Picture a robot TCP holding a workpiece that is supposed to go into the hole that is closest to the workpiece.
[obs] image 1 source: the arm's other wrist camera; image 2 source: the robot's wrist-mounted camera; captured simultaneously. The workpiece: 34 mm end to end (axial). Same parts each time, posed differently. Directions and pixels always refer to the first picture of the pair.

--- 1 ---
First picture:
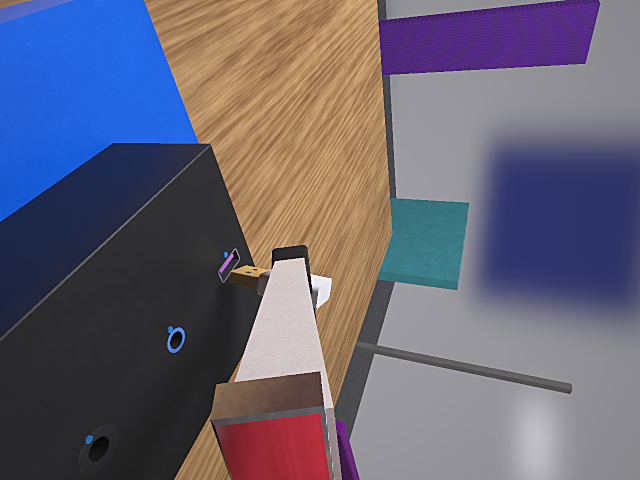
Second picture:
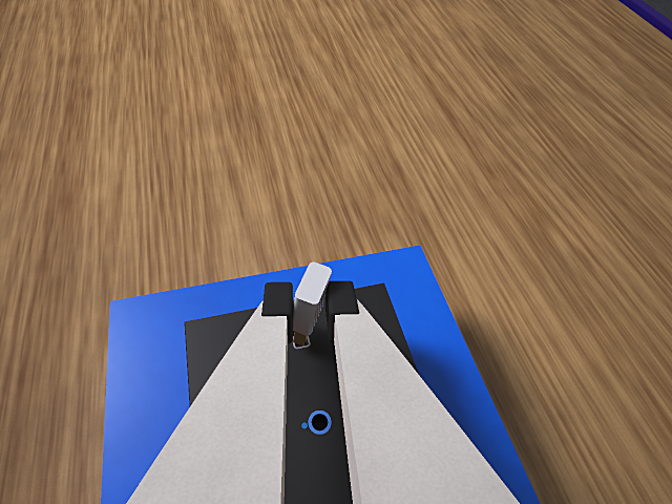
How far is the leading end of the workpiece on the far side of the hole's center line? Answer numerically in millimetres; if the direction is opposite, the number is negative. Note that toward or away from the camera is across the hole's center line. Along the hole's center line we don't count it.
-0.4

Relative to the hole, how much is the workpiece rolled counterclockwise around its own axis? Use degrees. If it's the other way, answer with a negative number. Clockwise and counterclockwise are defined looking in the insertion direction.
-34

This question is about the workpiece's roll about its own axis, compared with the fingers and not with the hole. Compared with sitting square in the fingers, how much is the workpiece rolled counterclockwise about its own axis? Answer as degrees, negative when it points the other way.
-22
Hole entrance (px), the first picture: (229, 265)
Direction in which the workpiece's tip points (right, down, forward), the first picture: [-0.93, -0.17, 0.31]

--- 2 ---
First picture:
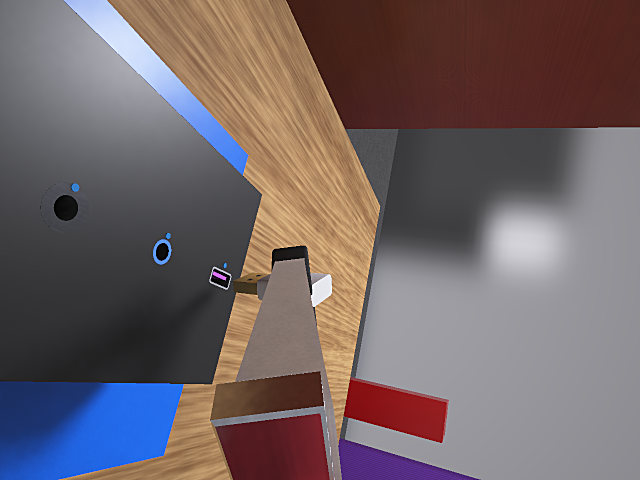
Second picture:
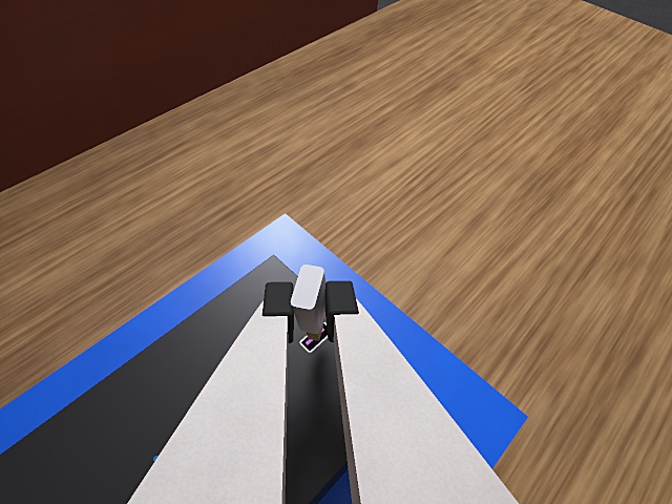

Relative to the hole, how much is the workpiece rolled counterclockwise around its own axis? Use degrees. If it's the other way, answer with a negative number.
+31

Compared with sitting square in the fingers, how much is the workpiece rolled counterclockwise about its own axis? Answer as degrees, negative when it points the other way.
-16
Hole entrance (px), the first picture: (220, 278)
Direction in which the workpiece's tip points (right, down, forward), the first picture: [-0.87, -0.03, 0.49]

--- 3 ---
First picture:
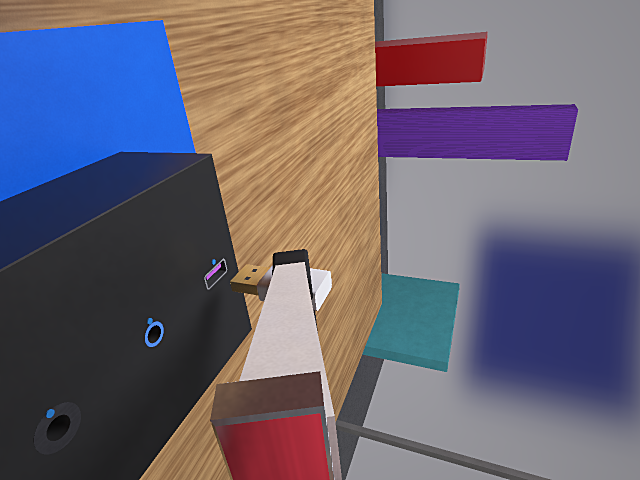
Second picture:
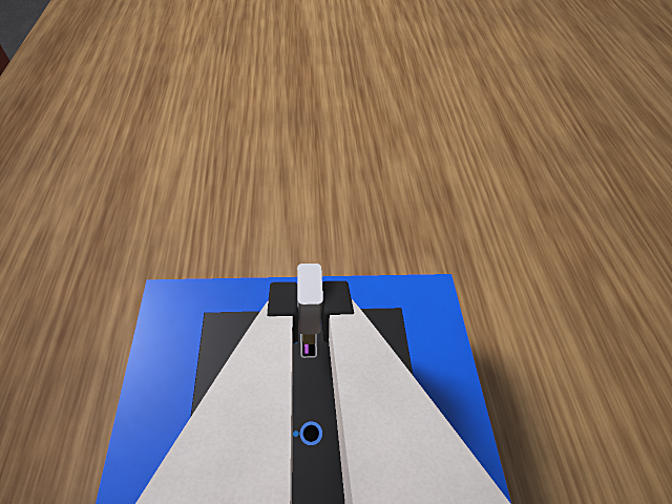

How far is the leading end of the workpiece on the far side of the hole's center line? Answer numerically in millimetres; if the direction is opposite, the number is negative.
0.0

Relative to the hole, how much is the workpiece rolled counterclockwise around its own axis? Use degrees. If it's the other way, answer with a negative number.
0

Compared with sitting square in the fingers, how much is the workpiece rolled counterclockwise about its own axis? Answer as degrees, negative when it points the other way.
0
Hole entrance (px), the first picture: (216, 273)
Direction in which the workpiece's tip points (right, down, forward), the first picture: [-0.92, -0.10, 0.38]
